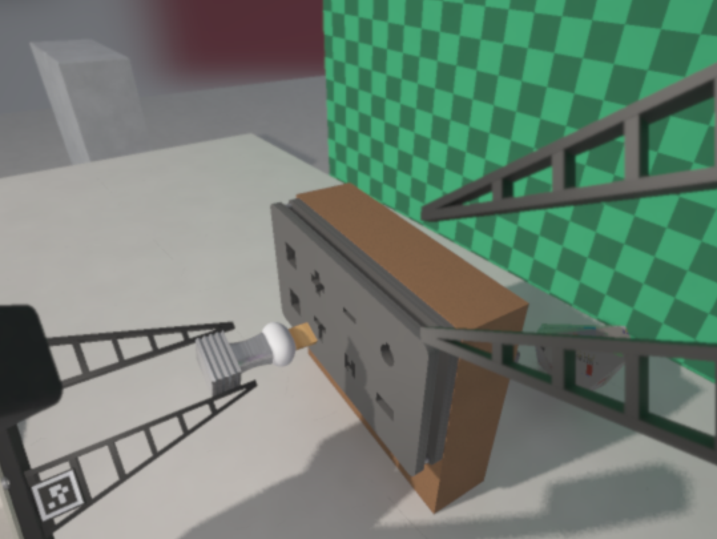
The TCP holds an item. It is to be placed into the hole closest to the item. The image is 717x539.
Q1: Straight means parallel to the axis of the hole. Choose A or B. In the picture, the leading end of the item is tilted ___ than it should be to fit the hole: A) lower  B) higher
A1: A

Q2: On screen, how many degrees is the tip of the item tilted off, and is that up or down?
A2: 2°, down

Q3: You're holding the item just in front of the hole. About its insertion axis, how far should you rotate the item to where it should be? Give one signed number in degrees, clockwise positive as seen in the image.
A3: -21°

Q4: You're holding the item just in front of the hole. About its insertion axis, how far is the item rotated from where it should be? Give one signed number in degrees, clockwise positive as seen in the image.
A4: +21°

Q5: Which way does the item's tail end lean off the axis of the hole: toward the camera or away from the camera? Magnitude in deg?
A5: Toward, 2 deg

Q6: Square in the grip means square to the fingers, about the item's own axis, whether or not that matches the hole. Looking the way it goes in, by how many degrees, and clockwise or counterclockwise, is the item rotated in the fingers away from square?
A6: It's rotated 22° counterclockwise away from square.

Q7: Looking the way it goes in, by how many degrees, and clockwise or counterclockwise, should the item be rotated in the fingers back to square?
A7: It should be rotated 22° clockwise back to square.

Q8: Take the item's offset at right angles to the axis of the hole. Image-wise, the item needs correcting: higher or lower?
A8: Higher
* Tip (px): [312, 332]
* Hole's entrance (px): [349, 316]
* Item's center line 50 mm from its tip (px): [228, 361]
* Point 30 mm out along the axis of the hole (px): [305, 332]
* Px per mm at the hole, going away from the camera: 0.6
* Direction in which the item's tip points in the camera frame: [0.82, -0.26, 0.51]
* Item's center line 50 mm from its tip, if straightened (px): [229, 364]
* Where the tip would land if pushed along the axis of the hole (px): [350, 318]
